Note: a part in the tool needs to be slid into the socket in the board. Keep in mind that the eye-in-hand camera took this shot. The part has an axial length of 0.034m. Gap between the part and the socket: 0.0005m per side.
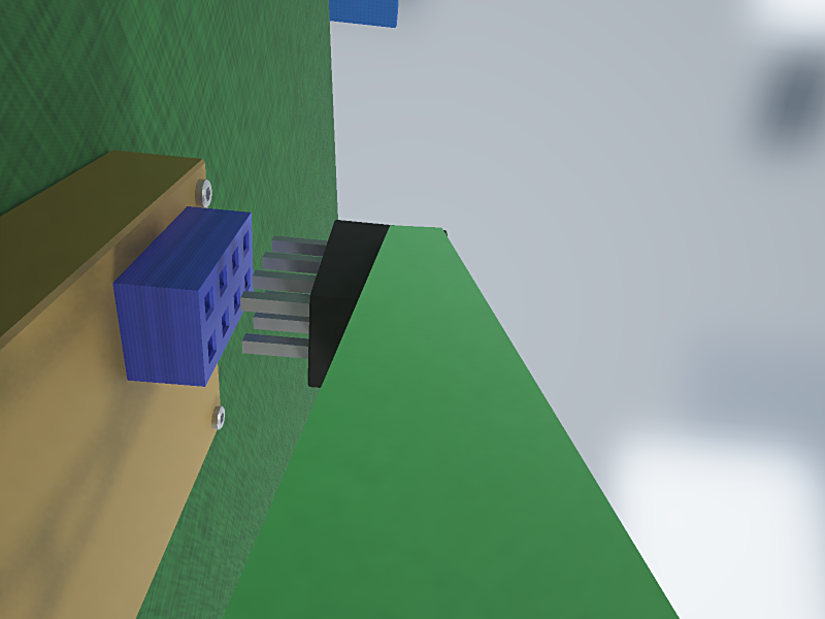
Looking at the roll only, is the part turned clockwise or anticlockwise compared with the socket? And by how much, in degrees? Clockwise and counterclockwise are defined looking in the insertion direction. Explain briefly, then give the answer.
Across its leading end, its midline runs from (259, 263) to (260, 314)
Matched to the socket, that would run from (259, 263) to (260, 314)
So it's rolled about 0°
So: 0°
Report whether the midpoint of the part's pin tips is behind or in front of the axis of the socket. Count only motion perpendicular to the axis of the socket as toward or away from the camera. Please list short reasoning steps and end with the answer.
Leading end at (259, 289), socket at (230, 291)
Gap along the axis ≈ 4.6 mm
Pushed straight in, it lands at (234, 287)
Its miss has a component of 3.0 px away from the viewer
Scale that way ≈ 1.4 px/mm
Offset = 3.0 / 1.4 = 2.1 mm
So: behind
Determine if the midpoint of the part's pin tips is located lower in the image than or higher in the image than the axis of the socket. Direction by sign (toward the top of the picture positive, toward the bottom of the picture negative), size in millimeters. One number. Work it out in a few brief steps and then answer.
Leading end at (259, 289), socket at (230, 291)
Gap along the axis ≈ 4.6 mm
Pushed straight in, it lands at (234, 287)
Its miss has a component of 4.3 px toward the top of the picture
Scale that way ≈ 5.61 px/mm
Offset = 4.3 / 5.61 = 0.8 mm
So: 0.8
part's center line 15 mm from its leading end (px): (342, 297)
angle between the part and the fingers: 90°
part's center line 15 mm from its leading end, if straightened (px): (342, 297)
